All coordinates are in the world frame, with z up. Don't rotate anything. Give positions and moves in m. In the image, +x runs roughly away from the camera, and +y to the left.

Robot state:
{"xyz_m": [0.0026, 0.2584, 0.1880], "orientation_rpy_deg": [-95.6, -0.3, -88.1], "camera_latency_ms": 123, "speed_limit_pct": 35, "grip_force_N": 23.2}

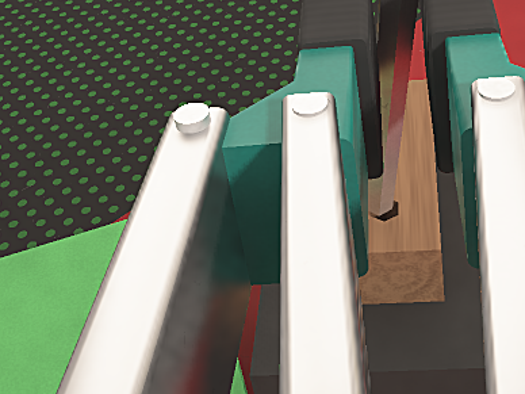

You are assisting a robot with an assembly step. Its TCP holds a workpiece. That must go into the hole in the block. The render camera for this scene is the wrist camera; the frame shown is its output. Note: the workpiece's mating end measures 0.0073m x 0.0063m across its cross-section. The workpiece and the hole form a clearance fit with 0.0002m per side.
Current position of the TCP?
[0.0026, 0.2584, 0.1880]

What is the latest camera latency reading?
123 ms

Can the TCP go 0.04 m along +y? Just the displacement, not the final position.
[0.0000, 0.0400, 0.0000]
